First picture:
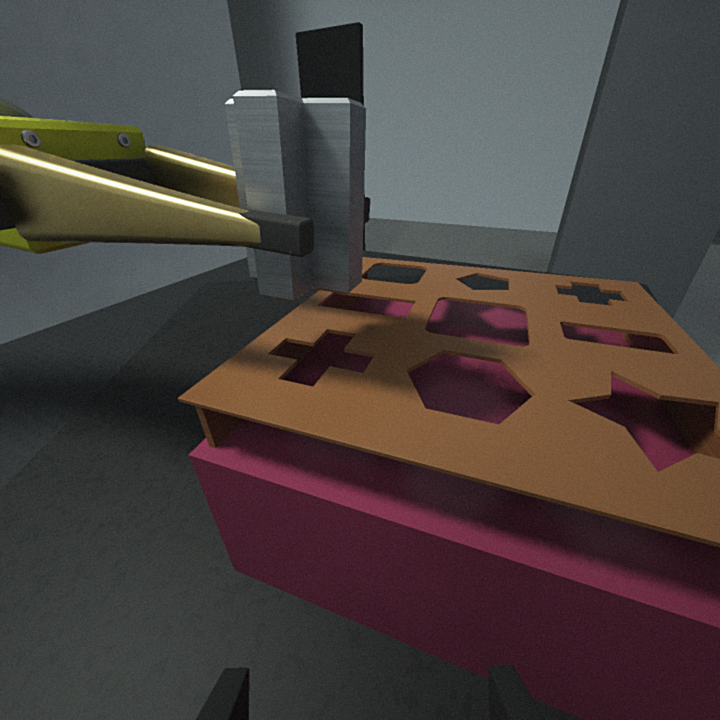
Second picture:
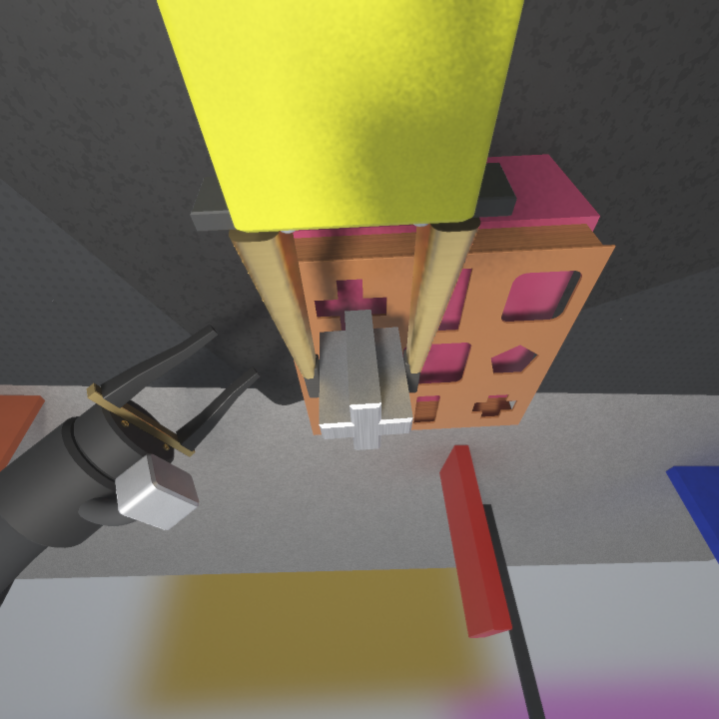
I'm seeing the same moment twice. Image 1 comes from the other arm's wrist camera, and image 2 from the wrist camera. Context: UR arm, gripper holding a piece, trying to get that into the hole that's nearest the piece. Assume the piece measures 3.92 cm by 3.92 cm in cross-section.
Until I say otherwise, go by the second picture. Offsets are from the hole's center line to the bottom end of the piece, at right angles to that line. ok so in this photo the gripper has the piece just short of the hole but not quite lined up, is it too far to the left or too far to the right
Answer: too far to the right
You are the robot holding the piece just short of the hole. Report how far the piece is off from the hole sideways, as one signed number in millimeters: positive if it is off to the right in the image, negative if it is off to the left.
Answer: +4 mm
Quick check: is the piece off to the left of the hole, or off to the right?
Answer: It's off to the right.
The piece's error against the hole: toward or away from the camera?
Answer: Toward
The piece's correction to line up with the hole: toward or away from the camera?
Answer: Away
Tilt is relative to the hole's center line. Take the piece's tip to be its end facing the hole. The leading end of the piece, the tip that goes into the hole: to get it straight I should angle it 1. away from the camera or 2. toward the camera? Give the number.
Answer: 1
